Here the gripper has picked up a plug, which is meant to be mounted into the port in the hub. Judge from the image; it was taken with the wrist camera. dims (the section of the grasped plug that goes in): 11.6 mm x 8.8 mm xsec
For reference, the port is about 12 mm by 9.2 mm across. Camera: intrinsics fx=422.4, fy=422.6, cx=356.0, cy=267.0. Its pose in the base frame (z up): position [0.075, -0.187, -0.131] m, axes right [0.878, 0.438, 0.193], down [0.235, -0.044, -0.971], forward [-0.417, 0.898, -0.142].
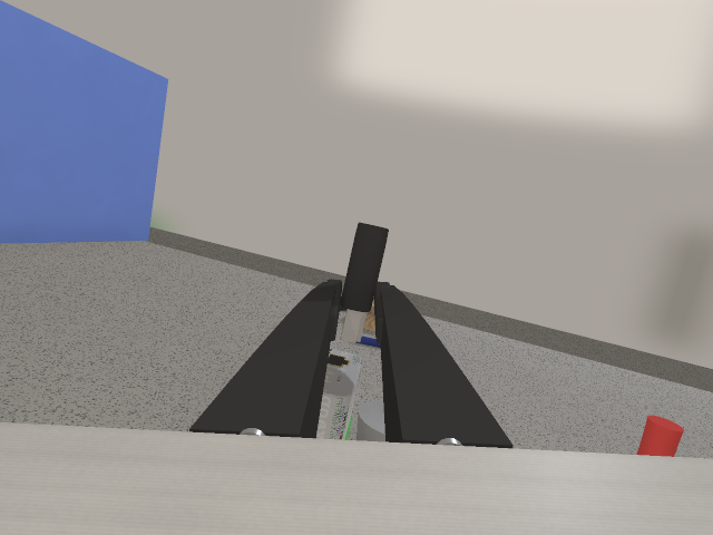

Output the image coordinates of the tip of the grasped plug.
(348, 338)
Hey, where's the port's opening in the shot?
(335, 360)
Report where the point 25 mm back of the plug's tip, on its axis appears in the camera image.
(360, 285)
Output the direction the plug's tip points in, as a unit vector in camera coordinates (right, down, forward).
[-0.21, 0.97, 0.14]
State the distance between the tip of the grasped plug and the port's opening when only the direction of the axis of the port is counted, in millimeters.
10
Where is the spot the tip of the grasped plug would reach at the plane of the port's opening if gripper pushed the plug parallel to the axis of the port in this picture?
(344, 359)
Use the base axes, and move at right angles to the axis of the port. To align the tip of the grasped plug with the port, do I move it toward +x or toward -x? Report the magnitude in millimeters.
2 mm -x
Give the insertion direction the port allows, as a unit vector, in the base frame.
[0.00, 0.00, -1.00]
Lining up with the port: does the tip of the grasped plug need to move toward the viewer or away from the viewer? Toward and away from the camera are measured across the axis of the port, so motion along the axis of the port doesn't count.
toward
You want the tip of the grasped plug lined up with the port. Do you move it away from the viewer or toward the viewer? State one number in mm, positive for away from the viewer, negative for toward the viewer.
-3
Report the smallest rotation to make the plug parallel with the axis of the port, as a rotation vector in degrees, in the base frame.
[0, -1, 0]
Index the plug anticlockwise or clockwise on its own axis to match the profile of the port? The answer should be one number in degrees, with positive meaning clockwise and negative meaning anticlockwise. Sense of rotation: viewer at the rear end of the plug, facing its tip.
7.1
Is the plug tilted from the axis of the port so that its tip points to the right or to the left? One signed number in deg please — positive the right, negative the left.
-1.2
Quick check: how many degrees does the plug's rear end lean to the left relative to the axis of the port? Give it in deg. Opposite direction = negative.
-1.2
